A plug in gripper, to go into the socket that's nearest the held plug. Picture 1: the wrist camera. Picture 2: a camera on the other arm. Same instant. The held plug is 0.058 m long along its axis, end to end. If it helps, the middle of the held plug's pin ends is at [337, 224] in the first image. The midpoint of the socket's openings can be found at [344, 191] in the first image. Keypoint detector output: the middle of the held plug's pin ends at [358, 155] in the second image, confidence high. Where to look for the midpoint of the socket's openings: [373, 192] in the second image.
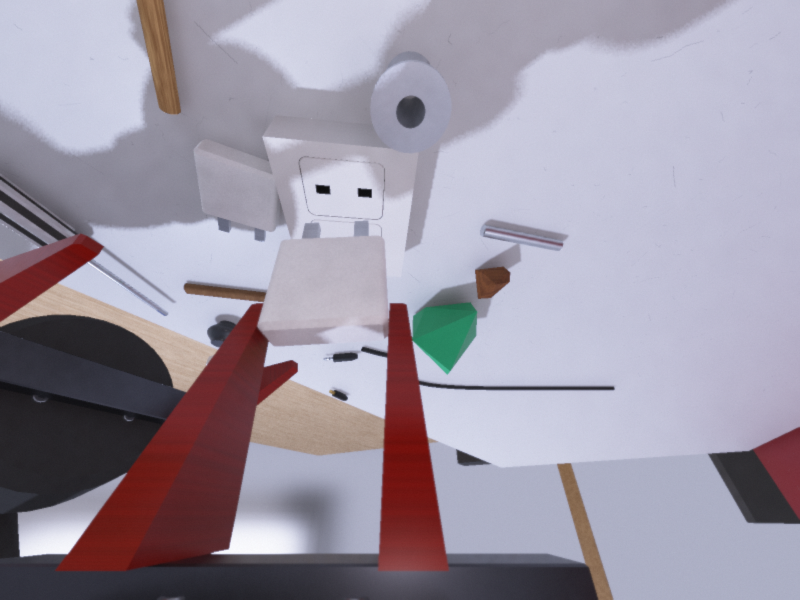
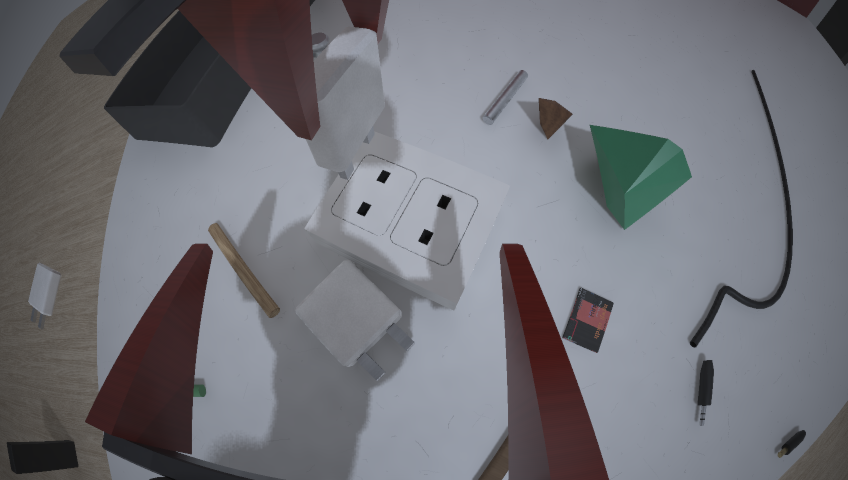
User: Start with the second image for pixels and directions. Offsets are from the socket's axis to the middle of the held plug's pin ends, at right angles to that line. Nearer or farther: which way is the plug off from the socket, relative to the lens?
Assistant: Farther

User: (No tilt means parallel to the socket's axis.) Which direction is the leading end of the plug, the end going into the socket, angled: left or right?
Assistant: left

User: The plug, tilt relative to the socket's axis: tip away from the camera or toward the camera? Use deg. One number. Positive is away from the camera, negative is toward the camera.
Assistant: -3

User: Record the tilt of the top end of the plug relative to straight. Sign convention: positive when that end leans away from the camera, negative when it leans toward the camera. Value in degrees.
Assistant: 3°

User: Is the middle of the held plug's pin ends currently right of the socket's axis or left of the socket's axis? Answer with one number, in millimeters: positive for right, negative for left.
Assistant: -1.9

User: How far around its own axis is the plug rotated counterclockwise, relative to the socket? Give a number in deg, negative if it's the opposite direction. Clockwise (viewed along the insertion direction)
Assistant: 5

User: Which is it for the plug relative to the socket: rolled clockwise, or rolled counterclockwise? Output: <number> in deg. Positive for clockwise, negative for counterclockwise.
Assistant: -5
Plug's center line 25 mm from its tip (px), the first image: [333, 264]
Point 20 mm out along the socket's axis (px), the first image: [339, 214]
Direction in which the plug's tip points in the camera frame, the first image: [-0.07, -0.79, 0.61]
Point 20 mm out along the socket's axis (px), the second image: [368, 173]
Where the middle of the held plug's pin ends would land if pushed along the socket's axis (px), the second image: [368, 188]
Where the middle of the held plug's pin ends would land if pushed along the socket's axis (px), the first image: [345, 184]

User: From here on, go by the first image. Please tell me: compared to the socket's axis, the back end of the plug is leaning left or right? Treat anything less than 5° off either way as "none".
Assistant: none

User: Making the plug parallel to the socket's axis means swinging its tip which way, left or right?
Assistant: Right
